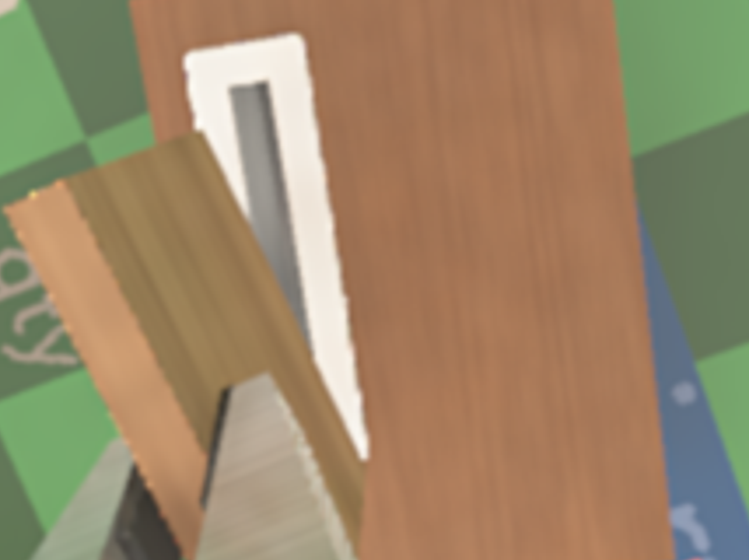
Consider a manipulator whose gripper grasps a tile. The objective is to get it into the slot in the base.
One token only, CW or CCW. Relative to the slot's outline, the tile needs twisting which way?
CW
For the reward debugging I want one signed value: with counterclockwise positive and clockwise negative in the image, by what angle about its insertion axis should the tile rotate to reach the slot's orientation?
-16°
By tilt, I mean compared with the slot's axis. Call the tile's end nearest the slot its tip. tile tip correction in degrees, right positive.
2
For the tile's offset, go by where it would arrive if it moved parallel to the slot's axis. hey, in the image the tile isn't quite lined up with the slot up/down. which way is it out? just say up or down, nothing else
down
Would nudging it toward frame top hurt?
No
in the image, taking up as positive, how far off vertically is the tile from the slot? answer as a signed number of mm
-5 mm
